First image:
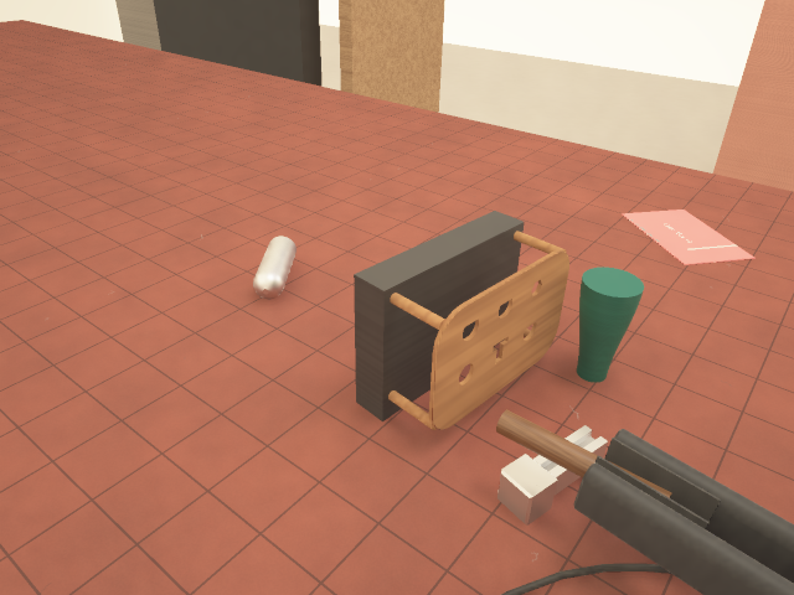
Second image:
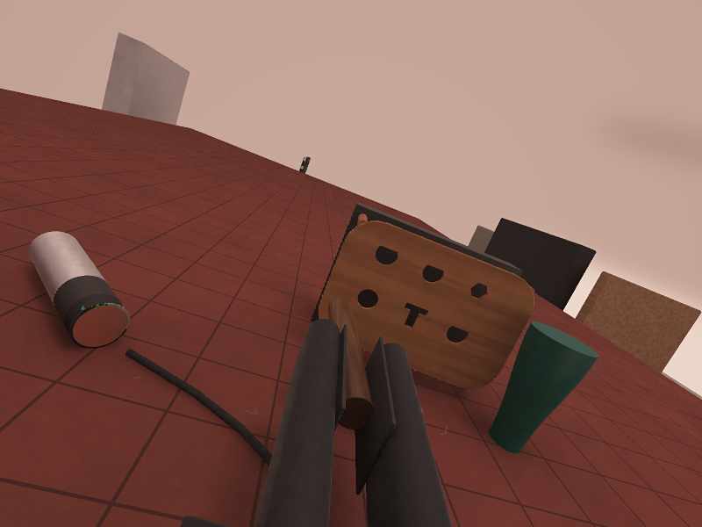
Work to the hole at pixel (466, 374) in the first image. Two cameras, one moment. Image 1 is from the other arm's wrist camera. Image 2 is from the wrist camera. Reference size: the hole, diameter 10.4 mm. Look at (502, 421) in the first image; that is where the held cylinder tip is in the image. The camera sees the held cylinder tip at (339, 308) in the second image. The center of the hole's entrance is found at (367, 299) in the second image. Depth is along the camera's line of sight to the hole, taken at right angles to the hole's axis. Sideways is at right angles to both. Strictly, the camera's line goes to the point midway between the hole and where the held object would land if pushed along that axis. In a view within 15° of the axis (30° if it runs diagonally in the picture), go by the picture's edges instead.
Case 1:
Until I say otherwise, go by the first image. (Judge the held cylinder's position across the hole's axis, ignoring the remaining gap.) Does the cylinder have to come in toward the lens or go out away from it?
out

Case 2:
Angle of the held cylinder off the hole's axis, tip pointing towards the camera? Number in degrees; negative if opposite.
6.8

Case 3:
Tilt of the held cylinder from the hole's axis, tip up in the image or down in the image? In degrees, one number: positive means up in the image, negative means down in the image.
-4.8

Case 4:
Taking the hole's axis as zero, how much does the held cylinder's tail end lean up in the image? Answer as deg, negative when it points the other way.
4.8
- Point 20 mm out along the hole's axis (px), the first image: (502, 396)
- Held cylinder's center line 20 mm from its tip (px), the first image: (548, 444)
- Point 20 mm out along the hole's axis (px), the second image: (368, 313)
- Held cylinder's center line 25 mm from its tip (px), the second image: (344, 337)
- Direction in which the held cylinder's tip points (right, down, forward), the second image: [-0.09, -0.30, 0.95]
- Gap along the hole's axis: 29 mm
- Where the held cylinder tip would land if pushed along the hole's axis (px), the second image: (343, 287)
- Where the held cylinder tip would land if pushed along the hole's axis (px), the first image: (446, 386)
